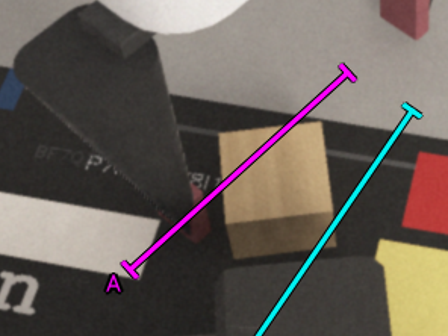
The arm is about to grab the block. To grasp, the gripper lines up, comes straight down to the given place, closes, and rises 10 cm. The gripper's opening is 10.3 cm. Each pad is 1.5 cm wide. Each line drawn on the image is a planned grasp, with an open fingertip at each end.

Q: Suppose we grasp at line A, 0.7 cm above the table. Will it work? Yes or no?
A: No
